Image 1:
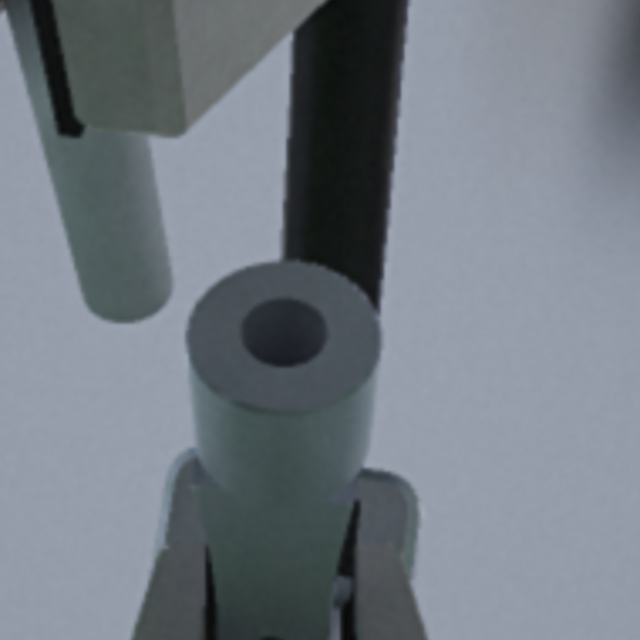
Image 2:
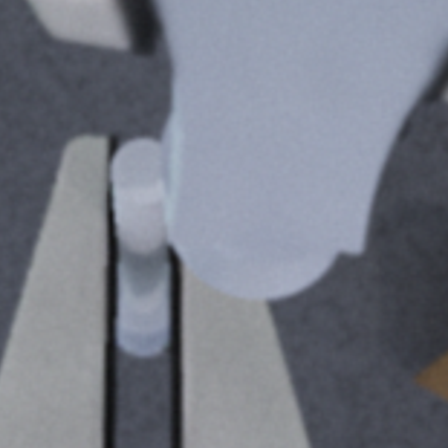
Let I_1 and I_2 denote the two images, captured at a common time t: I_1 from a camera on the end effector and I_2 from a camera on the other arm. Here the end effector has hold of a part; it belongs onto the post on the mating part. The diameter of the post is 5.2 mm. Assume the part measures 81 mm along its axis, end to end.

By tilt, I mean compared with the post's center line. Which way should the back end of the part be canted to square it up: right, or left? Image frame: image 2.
It should be canted right.

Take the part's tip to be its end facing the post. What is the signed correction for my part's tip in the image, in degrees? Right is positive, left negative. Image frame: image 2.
-2°

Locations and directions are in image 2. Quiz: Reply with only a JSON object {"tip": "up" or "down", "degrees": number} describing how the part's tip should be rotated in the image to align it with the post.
{"tip": "up", "degrees": 2}

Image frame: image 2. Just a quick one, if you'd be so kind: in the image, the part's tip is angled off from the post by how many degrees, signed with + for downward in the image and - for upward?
+2°

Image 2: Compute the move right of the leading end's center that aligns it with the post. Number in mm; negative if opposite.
-8

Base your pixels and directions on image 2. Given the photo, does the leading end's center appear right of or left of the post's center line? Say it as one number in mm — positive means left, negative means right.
-8

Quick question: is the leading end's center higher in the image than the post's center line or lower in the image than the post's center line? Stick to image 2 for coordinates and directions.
lower

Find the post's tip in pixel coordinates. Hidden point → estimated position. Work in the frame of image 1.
(127, 287)

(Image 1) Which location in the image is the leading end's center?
(284, 332)

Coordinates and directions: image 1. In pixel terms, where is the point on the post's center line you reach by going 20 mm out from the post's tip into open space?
(167, 466)

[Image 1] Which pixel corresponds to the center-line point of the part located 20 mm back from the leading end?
(281, 493)

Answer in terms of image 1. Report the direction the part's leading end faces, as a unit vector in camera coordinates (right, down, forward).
[0.02, -0.62, -0.79]

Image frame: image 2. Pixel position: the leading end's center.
(255, 206)

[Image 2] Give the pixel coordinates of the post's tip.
(143, 170)

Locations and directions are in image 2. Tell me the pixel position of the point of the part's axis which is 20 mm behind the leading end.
(272, 110)

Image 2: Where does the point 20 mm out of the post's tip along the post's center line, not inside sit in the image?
(144, 90)

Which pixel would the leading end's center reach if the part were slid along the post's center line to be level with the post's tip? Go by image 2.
(244, 233)

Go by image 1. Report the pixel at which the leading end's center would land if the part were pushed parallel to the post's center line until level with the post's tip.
(278, 239)

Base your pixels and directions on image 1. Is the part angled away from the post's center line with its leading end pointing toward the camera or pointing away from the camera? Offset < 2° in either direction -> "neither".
neither
